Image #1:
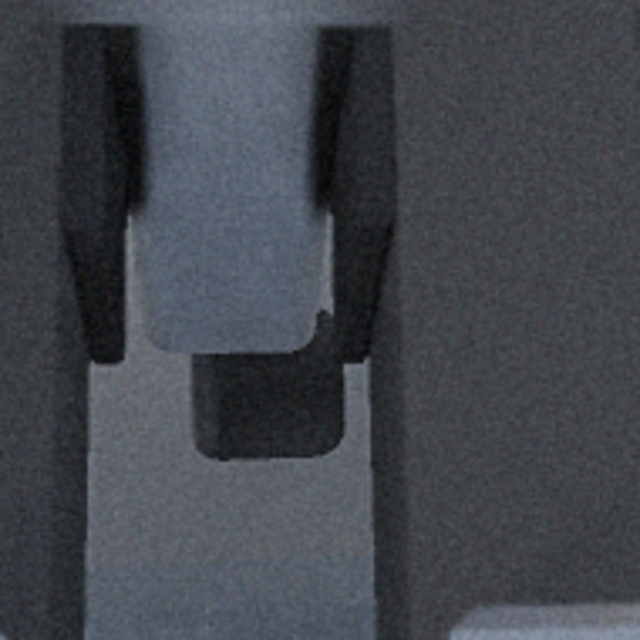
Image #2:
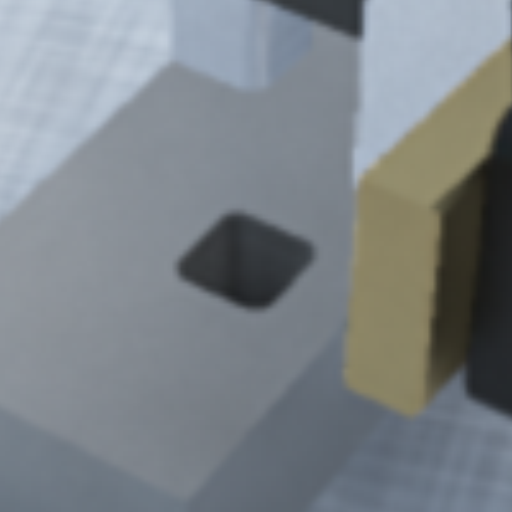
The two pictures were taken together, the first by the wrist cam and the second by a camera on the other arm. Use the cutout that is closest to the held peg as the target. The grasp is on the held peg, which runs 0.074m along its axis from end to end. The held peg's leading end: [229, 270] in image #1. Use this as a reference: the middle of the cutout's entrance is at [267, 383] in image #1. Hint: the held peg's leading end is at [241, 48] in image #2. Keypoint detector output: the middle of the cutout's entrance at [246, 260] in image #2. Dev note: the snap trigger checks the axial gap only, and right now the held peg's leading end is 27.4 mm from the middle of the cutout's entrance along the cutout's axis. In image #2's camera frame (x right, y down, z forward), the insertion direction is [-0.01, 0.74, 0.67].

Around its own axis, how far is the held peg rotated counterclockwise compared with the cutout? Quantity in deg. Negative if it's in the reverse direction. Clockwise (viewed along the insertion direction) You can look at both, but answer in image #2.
0
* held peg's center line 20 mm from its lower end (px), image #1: [229, 151]
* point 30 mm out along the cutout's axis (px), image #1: [227, 254]
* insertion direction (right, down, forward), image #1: [0.02, 0.34, 0.94]
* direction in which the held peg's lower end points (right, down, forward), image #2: [-0.06, 0.80, 0.60]
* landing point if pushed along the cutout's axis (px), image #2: [246, 261]
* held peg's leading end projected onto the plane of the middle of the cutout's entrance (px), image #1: [265, 385]
